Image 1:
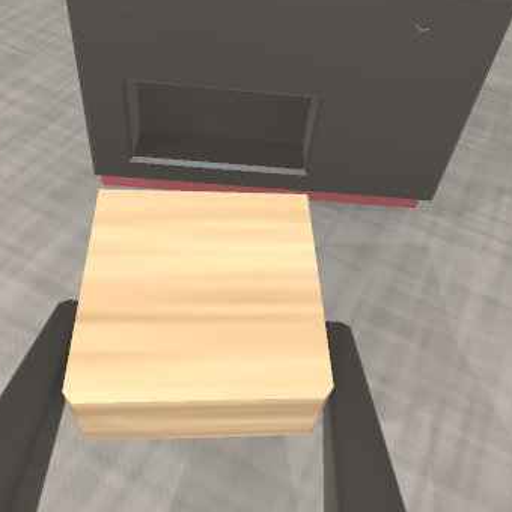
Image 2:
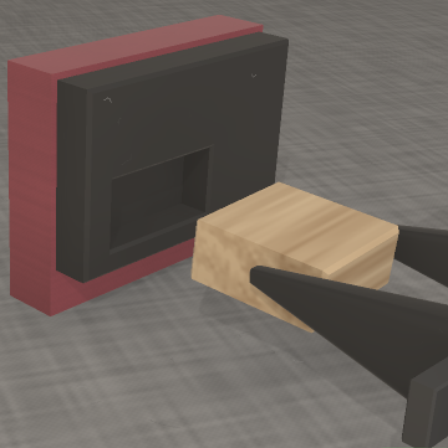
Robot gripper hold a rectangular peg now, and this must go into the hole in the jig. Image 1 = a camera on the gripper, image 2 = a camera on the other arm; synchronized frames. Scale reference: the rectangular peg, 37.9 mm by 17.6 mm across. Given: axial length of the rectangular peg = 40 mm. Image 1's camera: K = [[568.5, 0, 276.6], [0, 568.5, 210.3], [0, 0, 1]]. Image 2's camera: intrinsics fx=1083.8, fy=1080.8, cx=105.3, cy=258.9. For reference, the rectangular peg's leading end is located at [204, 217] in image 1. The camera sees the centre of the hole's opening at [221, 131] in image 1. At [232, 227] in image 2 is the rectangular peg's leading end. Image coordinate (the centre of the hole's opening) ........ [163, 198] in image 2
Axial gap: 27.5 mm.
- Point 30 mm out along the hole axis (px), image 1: [212, 228]
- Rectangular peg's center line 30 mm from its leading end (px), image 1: [202, 359]
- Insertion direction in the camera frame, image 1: [-0.01, -0.72, 0.69]
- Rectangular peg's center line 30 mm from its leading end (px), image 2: [326, 265]
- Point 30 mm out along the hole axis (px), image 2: [243, 229]
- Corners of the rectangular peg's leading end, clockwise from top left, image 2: [196, 220], [272, 185], [265, 233], [191, 271]
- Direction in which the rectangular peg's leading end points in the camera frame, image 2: [-0.75, -0.35, 0.56]
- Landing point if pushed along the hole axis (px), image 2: [159, 199]
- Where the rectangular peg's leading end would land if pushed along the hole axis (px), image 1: [214, 130]
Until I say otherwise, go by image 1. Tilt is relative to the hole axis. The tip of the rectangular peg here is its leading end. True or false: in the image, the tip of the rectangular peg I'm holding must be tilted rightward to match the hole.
True
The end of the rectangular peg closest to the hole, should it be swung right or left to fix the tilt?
It should be swung right.
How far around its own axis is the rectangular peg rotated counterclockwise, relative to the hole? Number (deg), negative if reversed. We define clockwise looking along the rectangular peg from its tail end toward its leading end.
0
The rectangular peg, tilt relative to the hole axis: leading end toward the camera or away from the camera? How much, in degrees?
Toward, 3°
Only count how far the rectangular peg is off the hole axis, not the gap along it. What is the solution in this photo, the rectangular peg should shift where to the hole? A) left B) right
B
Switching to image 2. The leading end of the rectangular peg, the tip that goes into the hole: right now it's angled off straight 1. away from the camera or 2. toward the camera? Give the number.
2
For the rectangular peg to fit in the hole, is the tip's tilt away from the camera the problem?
No
